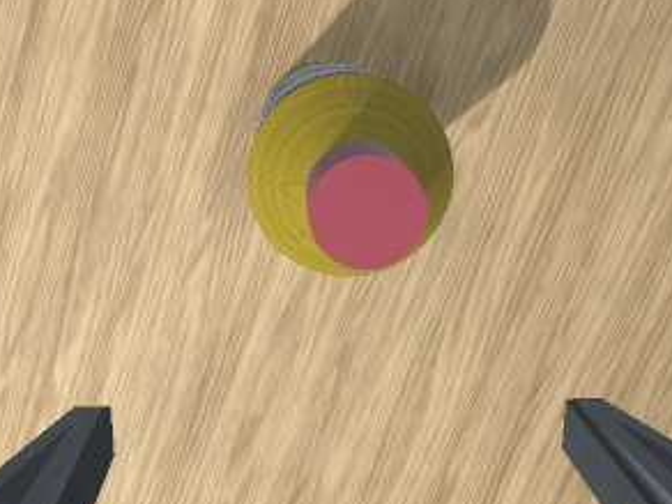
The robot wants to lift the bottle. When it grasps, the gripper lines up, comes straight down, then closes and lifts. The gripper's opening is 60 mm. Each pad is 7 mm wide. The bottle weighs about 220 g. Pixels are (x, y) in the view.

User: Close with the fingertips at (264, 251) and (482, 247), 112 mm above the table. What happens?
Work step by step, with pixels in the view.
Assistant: Way in: clear.
The fingers overlap it by 25 mm from their tips.
They meet a corner or a slope.
That's too steep for friction to hold.
Answer: It slips out as the fingers close.
